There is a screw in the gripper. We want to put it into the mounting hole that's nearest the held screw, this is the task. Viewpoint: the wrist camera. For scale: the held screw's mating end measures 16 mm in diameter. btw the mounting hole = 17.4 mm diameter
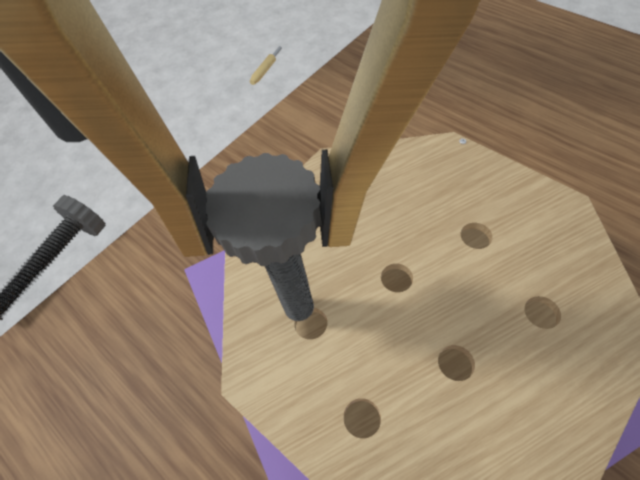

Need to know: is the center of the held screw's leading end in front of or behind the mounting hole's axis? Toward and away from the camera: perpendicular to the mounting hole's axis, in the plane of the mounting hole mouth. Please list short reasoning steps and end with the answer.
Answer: Lower end at x=299, y=307, mounting hole at x=310, y=323
Gap along the axis ≈ 6.5 mm
Pushed straight in, it lands at x=300, y=312
Its miss has a component of 13.6 px away from the viewer
Scale that way ≈ 1.8 px/mm
Offset = 13.6 / 1.8 = 7.6 mm
So: Behind
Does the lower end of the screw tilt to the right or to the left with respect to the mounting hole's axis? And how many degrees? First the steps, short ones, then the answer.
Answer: Lower end at x=299, y=307
50 mm back along its center line: x=284, y=263
If it were straight, that would be at x=284, y=262
The difference has a component of 0.9 px to the left
At about 2.41 px/mm, that's 0.9 / 2.41 = 0.4 mm
Its top leans asin(0.4 / 50) = 0° that way
So: 0°
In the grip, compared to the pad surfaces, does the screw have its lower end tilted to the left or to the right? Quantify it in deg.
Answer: Right, 7°
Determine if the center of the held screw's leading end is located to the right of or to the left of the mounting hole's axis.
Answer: Left
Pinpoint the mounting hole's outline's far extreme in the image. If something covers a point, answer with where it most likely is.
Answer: x=306, y=308
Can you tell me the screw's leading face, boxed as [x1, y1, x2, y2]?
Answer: [285, 294, 313, 320]
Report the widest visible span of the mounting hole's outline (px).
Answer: 34 px
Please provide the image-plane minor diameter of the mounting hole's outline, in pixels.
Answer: 32 px
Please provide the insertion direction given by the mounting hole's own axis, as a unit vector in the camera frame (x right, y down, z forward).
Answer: [0.08, 0.51, 0.86]
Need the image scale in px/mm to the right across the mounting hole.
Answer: 1.9
